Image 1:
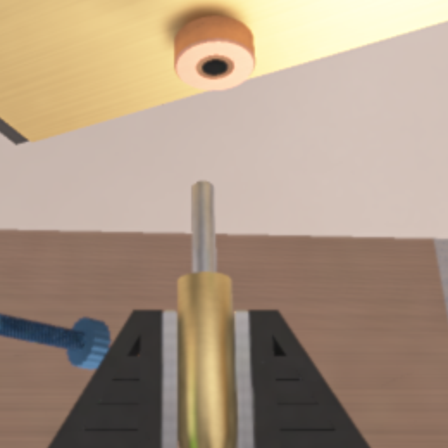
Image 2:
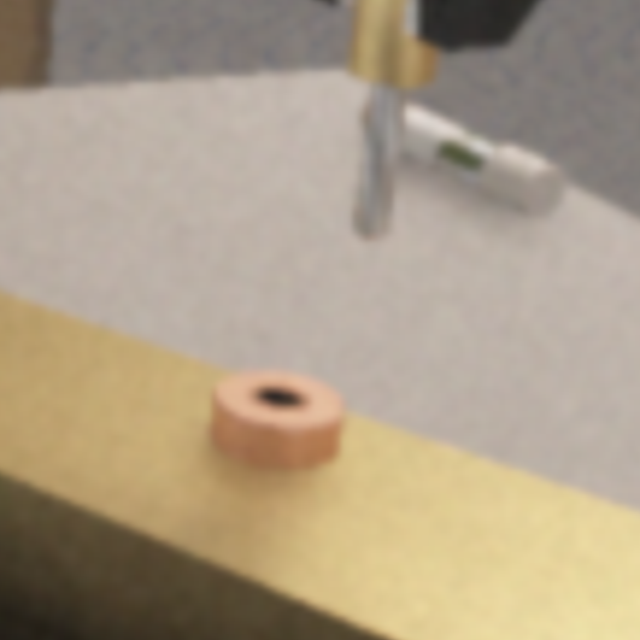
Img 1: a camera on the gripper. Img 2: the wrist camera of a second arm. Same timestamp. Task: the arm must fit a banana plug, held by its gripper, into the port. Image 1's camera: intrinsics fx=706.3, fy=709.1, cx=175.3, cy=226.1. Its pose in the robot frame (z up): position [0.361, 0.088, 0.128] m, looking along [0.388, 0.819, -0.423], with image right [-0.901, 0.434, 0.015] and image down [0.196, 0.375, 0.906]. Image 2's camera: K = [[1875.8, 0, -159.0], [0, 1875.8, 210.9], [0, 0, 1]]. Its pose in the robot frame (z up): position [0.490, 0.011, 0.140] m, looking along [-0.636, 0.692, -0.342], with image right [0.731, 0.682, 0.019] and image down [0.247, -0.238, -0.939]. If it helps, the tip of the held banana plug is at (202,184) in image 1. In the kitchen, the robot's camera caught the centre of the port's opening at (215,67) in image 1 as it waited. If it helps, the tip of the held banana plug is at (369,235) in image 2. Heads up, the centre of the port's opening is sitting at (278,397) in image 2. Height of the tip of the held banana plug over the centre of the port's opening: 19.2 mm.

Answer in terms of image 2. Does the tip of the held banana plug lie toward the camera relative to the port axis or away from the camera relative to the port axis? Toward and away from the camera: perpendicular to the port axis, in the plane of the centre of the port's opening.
away

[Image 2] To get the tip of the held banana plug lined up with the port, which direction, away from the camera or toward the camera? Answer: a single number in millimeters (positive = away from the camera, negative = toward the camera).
-2.6

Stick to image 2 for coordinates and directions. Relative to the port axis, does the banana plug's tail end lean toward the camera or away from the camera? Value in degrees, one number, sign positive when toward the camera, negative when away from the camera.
1
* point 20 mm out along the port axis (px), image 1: (219,166)
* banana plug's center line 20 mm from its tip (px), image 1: (204,293)
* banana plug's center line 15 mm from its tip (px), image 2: (387,102)
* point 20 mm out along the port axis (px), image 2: (297,228)
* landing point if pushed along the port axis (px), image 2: (349,397)
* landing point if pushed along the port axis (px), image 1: (199,93)
